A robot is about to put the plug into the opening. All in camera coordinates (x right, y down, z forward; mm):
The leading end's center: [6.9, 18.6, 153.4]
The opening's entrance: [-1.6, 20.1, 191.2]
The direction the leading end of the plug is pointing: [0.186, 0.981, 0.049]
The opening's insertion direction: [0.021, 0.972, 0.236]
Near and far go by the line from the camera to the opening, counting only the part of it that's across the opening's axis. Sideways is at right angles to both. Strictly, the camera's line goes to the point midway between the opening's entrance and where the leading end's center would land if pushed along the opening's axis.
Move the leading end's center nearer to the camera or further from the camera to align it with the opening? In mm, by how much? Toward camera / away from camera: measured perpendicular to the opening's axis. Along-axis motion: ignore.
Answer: further, 36 mm

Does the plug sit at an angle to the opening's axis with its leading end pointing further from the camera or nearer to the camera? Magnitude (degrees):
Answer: nearer, 11°

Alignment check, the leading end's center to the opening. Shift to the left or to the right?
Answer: left

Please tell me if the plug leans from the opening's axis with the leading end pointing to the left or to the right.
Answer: right
